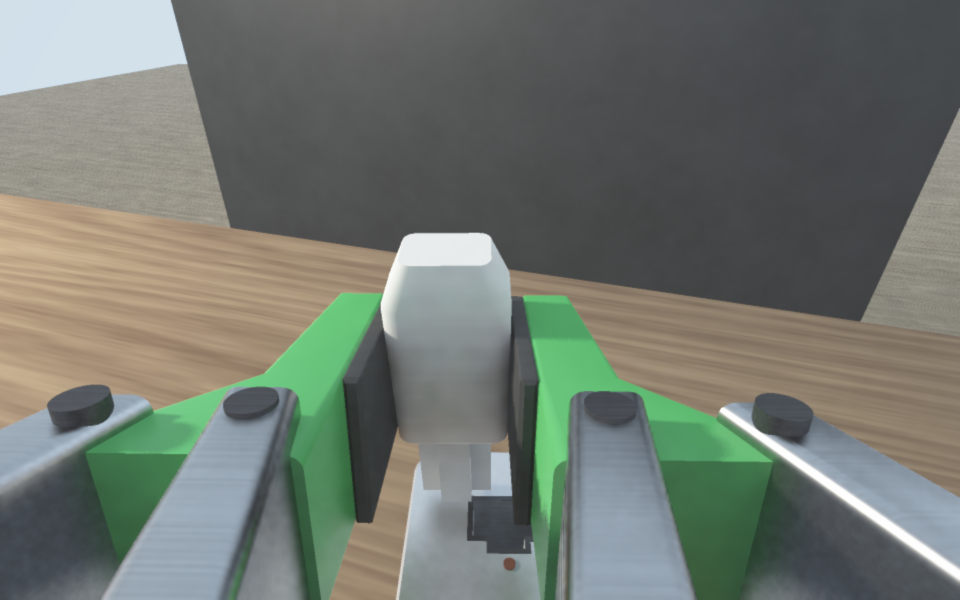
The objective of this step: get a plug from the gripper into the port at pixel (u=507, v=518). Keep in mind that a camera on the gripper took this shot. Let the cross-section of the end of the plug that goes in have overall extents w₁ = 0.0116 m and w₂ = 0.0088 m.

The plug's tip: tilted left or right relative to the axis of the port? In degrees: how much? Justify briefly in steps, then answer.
Tip at (458, 474)
30 mm back along its center line: (450, 343)
If it were straight, that would be at (454, 337)
The difference has a component of 3.3 px left
At about 6.83 px/mm, that's 3.3 / 6.83 = 0.5 mm
Its upper end leans asin(0.5 / 30) = 1° that way, so its tip points right
Final answer: right, 1°

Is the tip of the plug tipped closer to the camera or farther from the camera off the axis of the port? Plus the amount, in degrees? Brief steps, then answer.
Tip at (458, 474)
30 mm back along its center line: (450, 343)
If it were straight, that would be at (454, 337)
The difference has a component of 6.3 px closer to the camera
At about 4.06 px/mm, that's 6.3 / 4.06 = 1.6 mm
Its upper end leans asin(1.6 / 30) = 3° that way, so its tip points farther from the camera
Final answer: farther, 3°

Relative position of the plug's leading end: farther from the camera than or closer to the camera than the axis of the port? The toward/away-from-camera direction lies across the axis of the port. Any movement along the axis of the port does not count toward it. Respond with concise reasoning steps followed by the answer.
Tip at (458, 474), port at (507, 518)
Gap along the axis ≈ 5.1 mm
Pushed straight in, it lands at (458, 493)
Its miss has a component of 23.5 px farther from the camera
Scale that way ≈ 4.8 px/mm
Offset = 23.5 / 4.8 = 4.9 mm
Final answer: farther

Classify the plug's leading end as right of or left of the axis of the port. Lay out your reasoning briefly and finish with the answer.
Tip at (458, 474), port at (507, 518)
Gap along the axis ≈ 5.1 mm
Pushed straight in, it lands at (458, 493)
Its miss has a component of 49.3 px left
Scale that way ≈ 5.6 px/mm
Offset = 49.3 / 5.6 = 8.8 mm
Final answer: left
